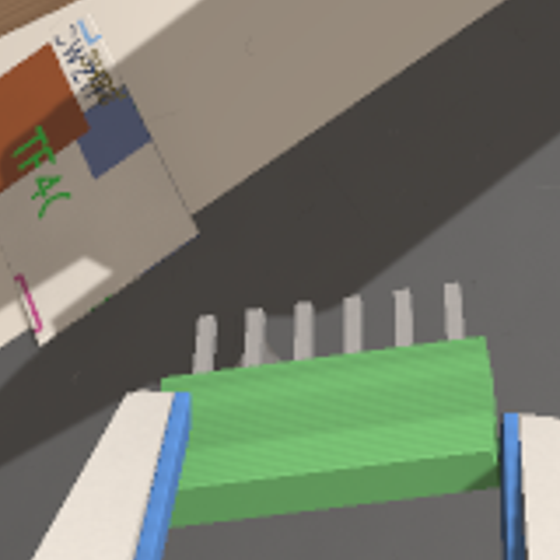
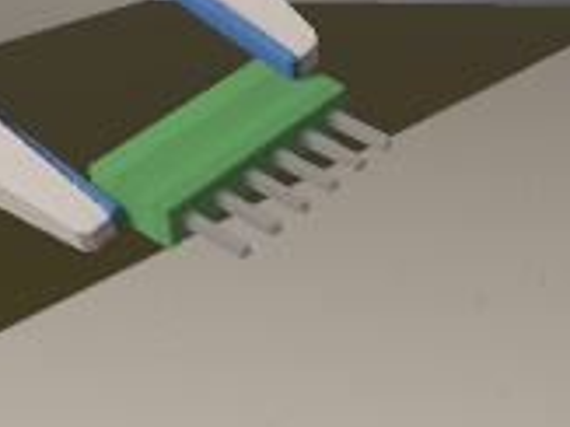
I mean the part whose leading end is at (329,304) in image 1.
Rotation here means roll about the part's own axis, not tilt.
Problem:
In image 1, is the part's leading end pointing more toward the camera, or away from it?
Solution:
away

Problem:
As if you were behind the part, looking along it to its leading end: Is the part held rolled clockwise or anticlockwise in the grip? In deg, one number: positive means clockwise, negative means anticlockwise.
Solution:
-12

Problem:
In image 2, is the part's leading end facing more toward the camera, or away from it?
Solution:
toward
